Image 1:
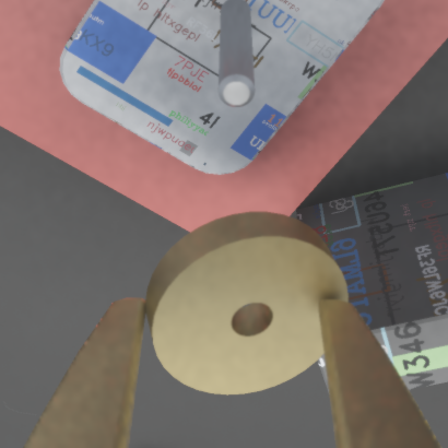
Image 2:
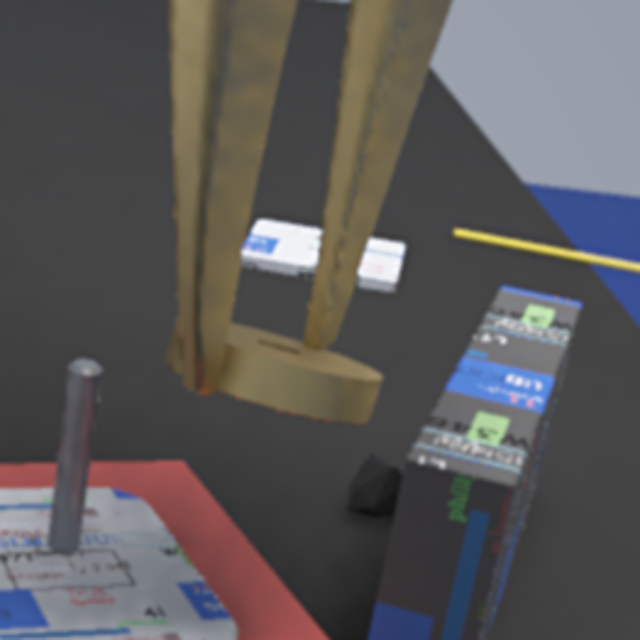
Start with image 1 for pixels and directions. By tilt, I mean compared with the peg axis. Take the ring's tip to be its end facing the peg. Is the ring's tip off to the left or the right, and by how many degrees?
The left, 14°
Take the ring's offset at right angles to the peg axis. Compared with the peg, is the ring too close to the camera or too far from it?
Too far
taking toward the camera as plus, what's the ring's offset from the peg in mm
-39.3 mm
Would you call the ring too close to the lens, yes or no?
No
